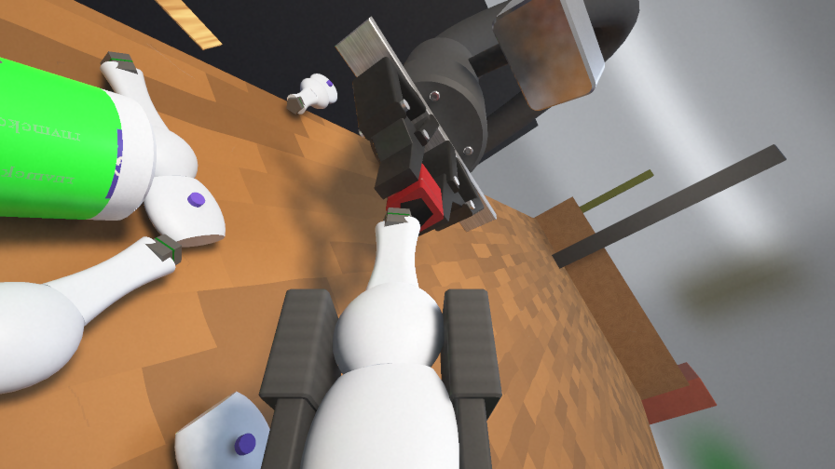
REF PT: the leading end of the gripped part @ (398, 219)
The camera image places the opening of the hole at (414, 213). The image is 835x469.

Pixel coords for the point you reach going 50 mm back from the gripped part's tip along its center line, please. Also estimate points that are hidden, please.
(388, 341)
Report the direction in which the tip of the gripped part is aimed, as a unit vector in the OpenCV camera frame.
[0.00, -0.58, 0.81]
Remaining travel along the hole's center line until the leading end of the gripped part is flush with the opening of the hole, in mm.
13.1 mm
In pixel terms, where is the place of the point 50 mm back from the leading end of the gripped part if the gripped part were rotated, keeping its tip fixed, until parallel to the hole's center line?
(387, 335)
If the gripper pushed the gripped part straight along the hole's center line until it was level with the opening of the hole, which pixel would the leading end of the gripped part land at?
(400, 201)
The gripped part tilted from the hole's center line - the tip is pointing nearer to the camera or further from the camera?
nearer
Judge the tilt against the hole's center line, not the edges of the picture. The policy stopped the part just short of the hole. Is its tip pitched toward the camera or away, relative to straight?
Its tip is pitched toward the camera.
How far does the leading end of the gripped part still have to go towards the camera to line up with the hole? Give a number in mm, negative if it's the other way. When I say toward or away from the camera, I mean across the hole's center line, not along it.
-4.8
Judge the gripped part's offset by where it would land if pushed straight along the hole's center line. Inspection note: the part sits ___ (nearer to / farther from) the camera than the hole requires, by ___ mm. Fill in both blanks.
Nearer to, 4.8 mm
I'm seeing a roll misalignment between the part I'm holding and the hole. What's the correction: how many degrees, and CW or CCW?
20.5° CCW
